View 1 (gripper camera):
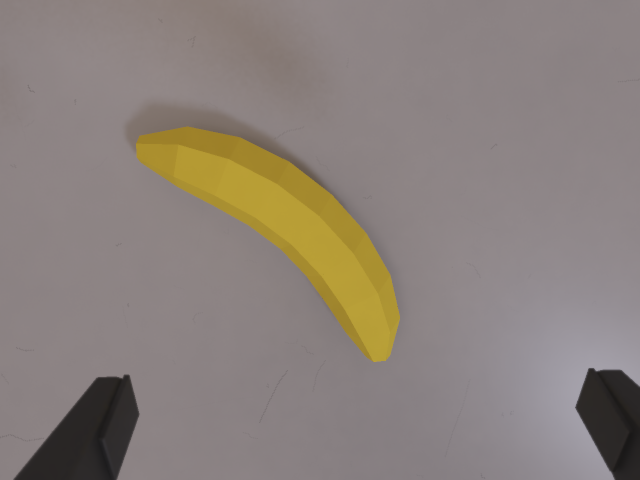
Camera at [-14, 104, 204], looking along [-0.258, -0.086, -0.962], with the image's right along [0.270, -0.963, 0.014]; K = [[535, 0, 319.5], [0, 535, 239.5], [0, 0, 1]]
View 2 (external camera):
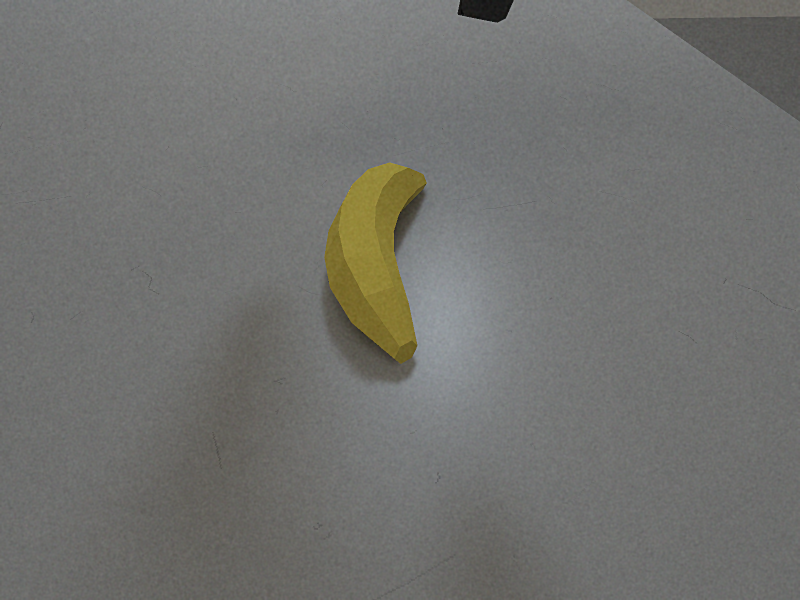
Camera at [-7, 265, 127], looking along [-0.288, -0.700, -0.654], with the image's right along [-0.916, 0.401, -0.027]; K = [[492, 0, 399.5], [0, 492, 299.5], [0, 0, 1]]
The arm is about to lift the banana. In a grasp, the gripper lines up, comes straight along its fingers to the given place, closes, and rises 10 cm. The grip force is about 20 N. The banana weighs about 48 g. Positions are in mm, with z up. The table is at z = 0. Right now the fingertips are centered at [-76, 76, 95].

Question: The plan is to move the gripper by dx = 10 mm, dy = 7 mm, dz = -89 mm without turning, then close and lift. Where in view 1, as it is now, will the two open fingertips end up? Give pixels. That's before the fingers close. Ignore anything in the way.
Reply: [194, 239] and [462, 236]

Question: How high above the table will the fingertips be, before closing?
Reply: 7 mm

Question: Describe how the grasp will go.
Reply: It's held firmly, and lifts cleanly.
